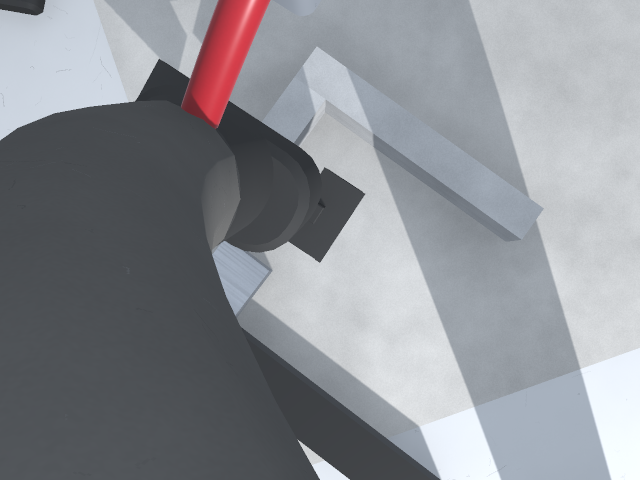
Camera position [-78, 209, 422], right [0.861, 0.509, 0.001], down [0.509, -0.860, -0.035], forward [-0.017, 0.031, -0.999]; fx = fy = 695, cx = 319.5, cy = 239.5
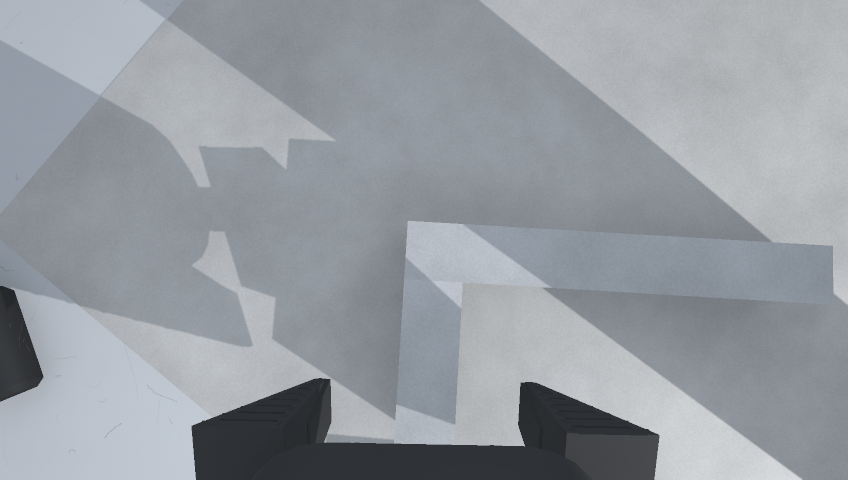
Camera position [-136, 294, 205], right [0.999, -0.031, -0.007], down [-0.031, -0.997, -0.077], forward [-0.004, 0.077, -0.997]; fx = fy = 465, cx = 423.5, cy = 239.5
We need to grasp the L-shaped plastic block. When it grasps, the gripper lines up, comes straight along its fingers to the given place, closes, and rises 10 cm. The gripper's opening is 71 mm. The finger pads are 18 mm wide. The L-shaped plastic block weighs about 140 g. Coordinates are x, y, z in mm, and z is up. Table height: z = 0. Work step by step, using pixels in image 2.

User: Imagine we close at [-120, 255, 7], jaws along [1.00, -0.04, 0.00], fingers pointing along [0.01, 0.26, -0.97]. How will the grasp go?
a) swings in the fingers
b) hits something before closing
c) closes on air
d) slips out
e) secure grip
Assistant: Open fingertips: [382, 366] and [552, 368]
Their height above the table: 7 mm
Way in: clear.
The fingers overlap it by 29 mm from their tips.
Width at the pads: 21 mm
Once gripped, the pads press on it head-on.
Weight: about 140 g
Center of mass: [553, 290]
The pads can hold that.
Answer: e
